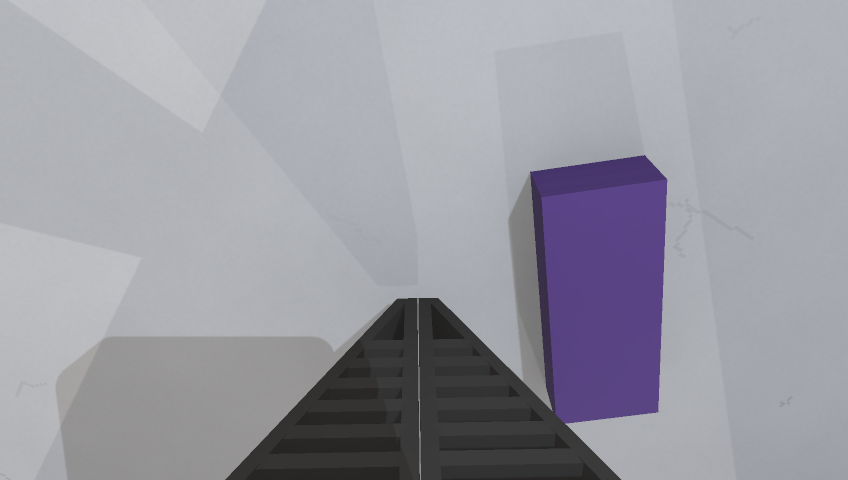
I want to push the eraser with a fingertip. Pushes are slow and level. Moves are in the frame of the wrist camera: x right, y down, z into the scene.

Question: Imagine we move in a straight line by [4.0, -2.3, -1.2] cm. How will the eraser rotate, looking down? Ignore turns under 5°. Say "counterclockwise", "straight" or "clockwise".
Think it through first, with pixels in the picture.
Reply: The push goes from [418, 321] to [626, 205].
In the picture, it goes mostly right.
The center of mass is at [597, 298].
The push's line passes above the center of mass.
Pushing right, above the center of mass, turns it clockwise.
Answer: clockwise
